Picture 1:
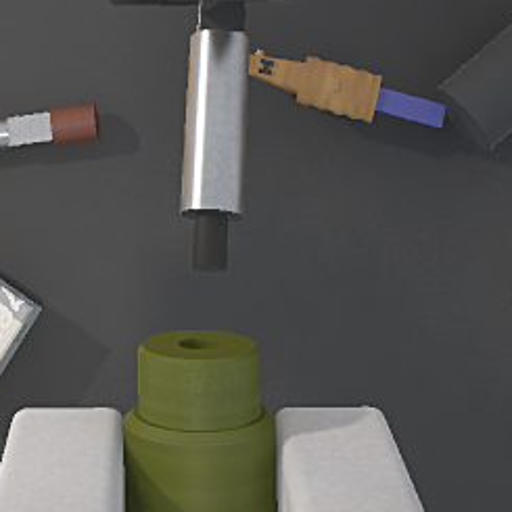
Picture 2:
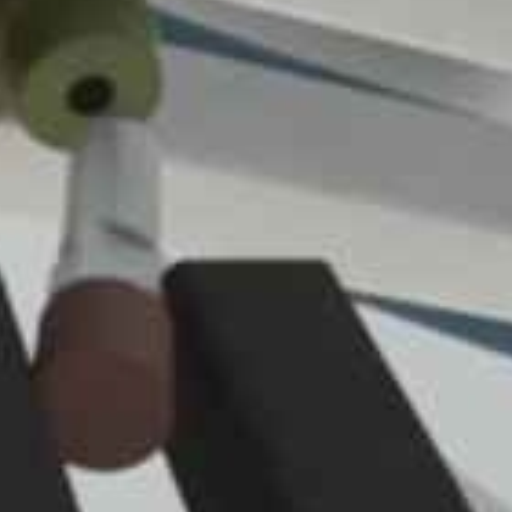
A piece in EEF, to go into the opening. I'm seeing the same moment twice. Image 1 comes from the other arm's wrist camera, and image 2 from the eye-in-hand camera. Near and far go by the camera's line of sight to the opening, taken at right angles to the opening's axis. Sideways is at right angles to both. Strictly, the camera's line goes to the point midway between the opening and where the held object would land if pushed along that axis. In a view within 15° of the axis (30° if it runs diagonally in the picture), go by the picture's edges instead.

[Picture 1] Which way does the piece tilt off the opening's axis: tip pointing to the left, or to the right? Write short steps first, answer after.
Tip at (209, 269)
20 mm back along its center line: (218, 78)
If it were straight, that would be at (206, 68)
The difference has a component of 12.1 px to the right
At about 9.43 px/mm, that's 12.1 / 9.43 = 1.3 mm
Its back end leans asin(1.3 / 20) = 4° that way, so its tip points to the left
Answer: left
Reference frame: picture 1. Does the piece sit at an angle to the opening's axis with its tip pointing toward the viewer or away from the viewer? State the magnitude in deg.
toward, 20 degrees
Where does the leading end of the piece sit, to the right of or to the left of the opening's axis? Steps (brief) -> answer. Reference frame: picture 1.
Tip at (209, 269), opening at (198, 343)
Gap along the axis ≈ 7.2 mm
Pushed straight in, it lands at (210, 342)
Its miss has a component of 11.4 px to the right
Scale that way ≈ 10.0 px/mm
Offset = 11.4 / 10.0 = 1.1 mm
Answer: right
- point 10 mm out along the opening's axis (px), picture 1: (197, 240)
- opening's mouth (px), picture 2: (90, 96)
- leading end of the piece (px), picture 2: (116, 131)
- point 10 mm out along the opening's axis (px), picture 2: (122, 165)
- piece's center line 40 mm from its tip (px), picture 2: (100, 382)
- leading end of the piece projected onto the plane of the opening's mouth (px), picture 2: (93, 83)
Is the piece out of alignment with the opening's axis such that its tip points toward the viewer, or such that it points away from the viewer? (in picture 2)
away
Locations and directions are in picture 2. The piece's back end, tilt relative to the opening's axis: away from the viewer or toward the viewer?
toward
